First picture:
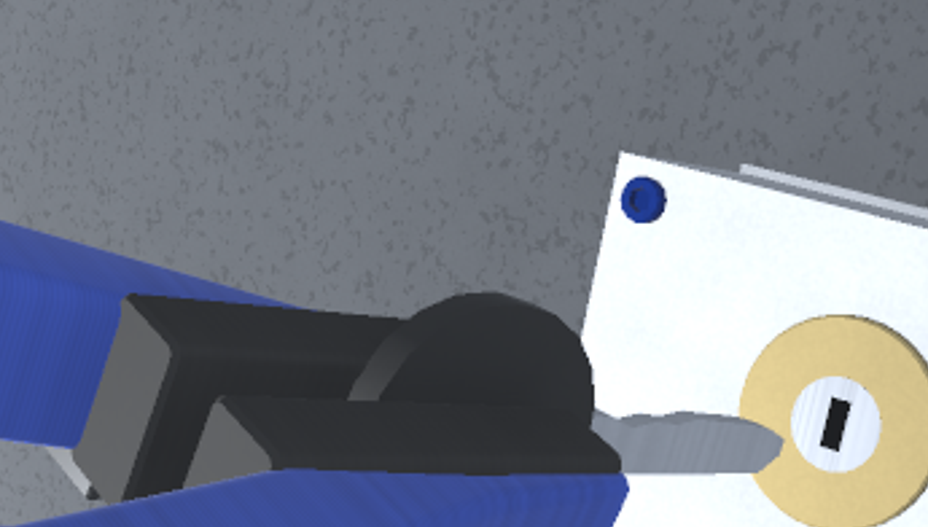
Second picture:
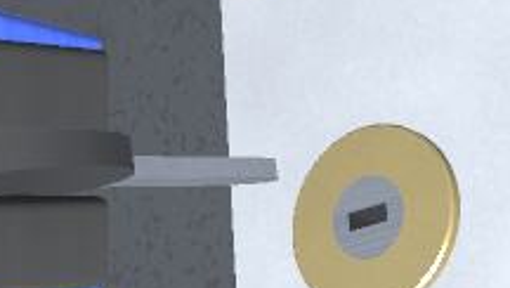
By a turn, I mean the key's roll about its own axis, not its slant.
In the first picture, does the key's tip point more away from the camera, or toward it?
Away
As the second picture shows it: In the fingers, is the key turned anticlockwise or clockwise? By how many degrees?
Anticlockwise, 11°
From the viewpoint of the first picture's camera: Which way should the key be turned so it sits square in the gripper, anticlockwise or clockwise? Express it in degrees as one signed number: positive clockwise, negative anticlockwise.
+11
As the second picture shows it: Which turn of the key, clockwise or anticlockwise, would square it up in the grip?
Clockwise
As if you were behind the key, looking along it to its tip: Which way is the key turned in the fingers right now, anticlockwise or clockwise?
Anticlockwise
